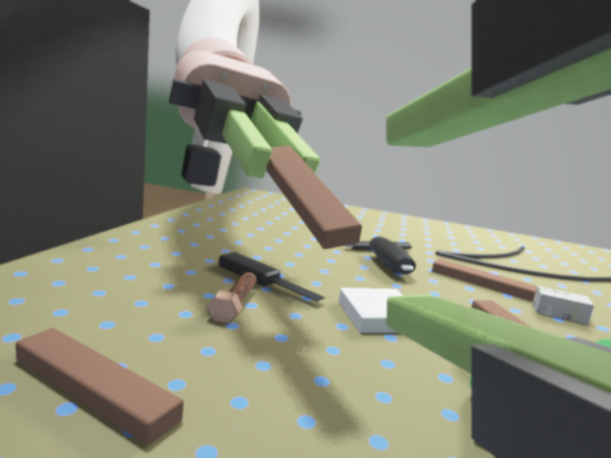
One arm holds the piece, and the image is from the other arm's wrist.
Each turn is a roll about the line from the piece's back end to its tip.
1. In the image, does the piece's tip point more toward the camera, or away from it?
toward
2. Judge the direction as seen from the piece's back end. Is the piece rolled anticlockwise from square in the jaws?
no
